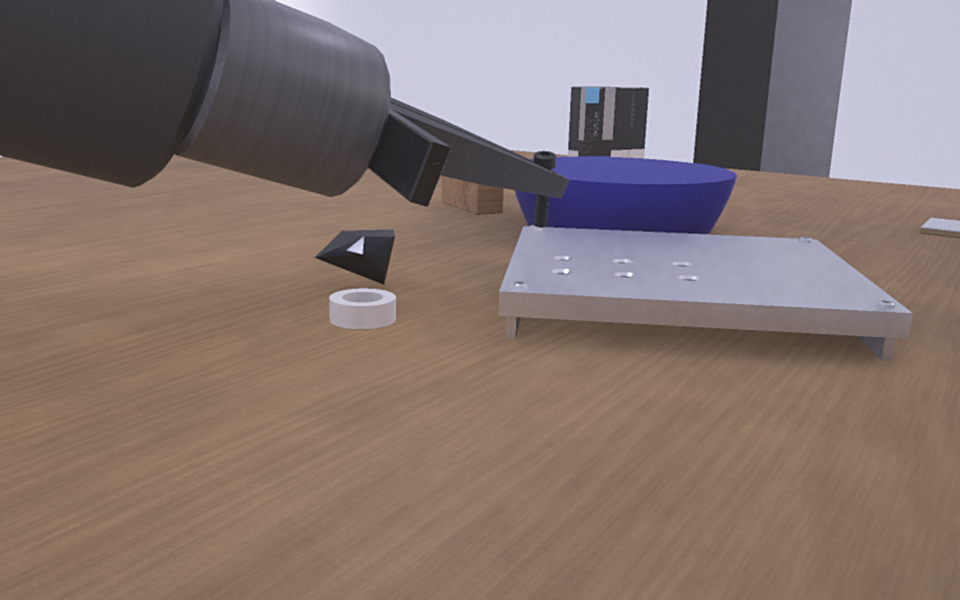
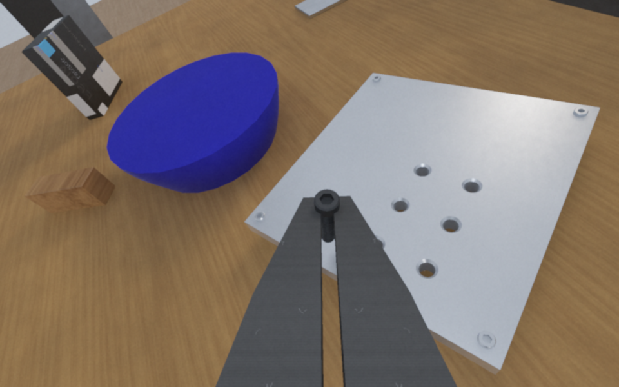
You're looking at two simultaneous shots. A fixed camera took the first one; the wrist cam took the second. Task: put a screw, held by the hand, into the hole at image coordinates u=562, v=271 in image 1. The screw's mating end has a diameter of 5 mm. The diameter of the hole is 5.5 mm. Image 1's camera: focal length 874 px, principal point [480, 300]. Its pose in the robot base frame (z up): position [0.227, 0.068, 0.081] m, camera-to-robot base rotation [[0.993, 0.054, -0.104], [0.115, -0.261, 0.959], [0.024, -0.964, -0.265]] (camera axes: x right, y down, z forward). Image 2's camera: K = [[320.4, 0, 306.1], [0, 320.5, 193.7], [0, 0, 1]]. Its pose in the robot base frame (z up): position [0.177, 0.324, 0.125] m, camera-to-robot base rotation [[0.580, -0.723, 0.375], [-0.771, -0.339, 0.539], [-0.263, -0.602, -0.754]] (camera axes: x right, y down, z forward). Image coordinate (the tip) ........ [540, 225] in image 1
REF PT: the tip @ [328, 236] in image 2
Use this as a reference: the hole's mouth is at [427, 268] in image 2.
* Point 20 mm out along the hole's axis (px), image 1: [566, 210]
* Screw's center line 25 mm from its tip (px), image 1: [544, 157]
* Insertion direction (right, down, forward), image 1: [-0.02, 0.96, 0.27]
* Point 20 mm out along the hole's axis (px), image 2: [428, 239]
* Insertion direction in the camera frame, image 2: [0.26, 0.60, 0.75]
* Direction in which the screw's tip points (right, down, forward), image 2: [0.07, 0.54, 0.84]
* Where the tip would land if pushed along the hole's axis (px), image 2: [332, 248]
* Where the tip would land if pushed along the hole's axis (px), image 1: [539, 249]

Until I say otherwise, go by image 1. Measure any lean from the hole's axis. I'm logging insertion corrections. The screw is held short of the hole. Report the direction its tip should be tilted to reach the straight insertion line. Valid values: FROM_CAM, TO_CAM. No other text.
TO_CAM

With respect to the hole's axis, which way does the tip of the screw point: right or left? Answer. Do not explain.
Left

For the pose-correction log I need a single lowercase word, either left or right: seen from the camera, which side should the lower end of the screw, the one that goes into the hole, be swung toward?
right

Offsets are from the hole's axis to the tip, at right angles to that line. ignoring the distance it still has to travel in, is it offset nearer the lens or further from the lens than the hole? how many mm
further from the lens, 33.5 mm

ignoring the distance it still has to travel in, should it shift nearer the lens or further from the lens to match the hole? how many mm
nearer the lens, 33.5 mm
